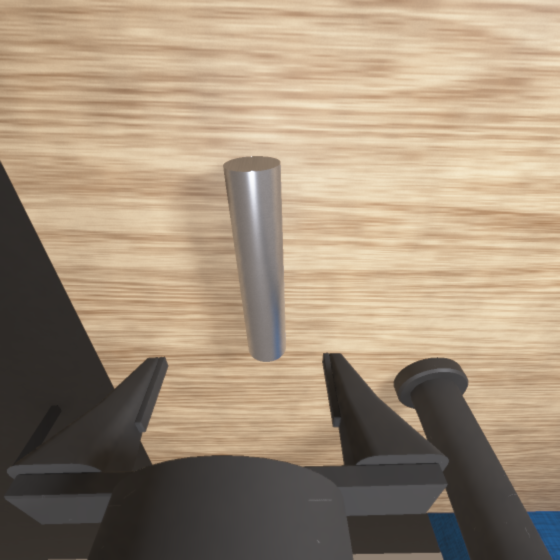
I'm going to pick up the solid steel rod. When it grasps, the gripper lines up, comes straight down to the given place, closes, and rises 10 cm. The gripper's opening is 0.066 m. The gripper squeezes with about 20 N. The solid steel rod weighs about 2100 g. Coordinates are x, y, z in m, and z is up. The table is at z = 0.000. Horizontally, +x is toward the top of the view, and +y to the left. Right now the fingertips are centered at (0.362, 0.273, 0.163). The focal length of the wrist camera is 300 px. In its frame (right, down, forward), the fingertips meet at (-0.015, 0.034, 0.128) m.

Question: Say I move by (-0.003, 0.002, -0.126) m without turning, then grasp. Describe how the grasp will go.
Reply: It slips out of the fingers as they lift.
